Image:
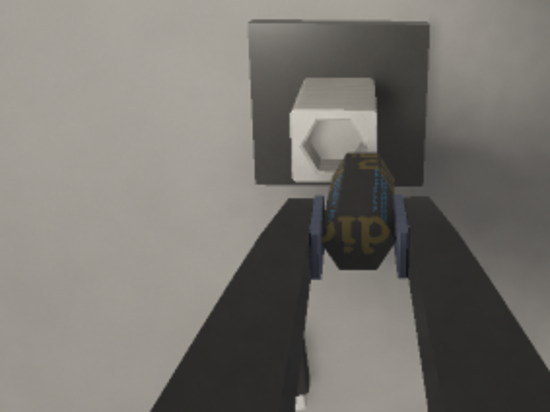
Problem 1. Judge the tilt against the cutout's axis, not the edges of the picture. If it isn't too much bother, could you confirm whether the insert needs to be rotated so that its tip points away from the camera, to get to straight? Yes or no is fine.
Yes

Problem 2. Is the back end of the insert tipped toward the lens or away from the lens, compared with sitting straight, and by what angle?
Away from the lens, 2°

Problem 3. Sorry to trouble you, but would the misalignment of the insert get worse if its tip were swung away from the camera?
No

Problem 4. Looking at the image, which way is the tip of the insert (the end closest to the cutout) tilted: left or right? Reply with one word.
right

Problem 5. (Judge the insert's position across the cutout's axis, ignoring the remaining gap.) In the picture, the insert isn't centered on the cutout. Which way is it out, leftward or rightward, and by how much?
Rightward, 8.0 mm

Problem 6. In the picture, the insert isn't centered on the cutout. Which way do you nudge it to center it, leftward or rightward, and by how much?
Leftward, 8.0 mm

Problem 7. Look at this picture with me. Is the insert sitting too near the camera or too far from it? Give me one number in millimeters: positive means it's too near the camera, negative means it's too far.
-5.8 mm

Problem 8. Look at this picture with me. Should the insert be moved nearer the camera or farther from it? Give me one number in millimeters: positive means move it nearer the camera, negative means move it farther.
+5.8 mm

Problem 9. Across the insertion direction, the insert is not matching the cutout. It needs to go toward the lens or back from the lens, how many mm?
Toward the lens, 5.8 mm.
